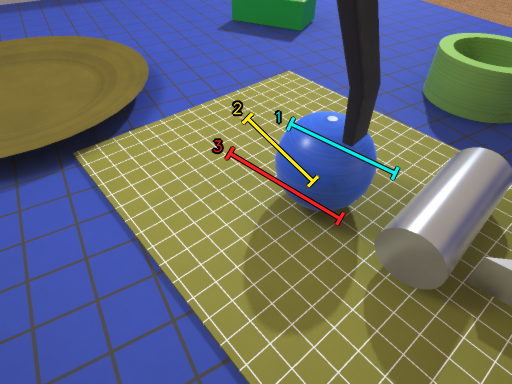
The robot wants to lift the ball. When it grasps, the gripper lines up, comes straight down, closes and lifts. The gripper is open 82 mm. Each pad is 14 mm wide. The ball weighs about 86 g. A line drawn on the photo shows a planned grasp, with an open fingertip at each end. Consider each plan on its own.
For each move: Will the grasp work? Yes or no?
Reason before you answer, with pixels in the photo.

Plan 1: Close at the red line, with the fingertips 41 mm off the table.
Open fingertips: (229, 153) and (340, 218)
Way in: clear.
Between the pads: nothing. They close 6 mm to the side of it.
Answer: No

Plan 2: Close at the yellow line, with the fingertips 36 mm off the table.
Open fingertips: (247, 118) and (313, 181)
Way in: a finger hits the ball at (326, 152).
Answer: No
